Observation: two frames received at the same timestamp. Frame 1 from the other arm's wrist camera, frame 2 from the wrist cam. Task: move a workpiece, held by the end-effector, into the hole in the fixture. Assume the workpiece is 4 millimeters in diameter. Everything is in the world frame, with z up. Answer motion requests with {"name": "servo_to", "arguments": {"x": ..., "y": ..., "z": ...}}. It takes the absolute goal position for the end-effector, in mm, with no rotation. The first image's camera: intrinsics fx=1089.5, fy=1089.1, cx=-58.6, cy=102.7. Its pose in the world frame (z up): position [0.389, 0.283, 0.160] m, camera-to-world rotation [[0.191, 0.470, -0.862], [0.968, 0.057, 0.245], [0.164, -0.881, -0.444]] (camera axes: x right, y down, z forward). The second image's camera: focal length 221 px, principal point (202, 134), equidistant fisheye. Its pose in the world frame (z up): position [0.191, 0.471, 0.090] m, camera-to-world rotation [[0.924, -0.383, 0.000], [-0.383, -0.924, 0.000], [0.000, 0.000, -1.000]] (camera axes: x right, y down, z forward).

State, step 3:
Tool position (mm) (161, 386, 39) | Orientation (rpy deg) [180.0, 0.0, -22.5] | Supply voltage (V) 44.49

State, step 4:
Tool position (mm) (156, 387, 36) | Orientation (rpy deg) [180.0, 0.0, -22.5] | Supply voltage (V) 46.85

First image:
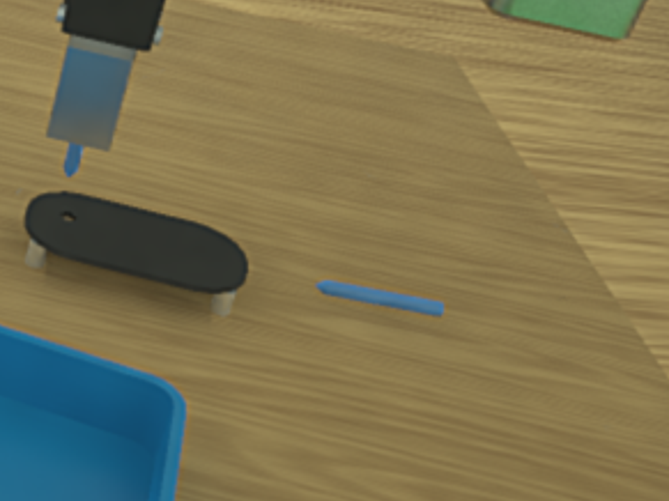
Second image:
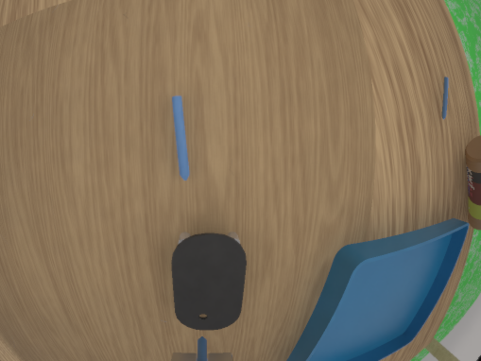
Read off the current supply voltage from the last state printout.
46.85 V

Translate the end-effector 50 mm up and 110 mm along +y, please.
{"name": "servo_to", "arguments": {"x": 156, "y": 497, "z": 86}}

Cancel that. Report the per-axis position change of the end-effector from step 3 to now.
(-5, 1, -3)

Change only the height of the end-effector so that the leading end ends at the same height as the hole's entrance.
{"name": "servo_to", "arguments": {"x": 156, "y": 387, "z": 25}}
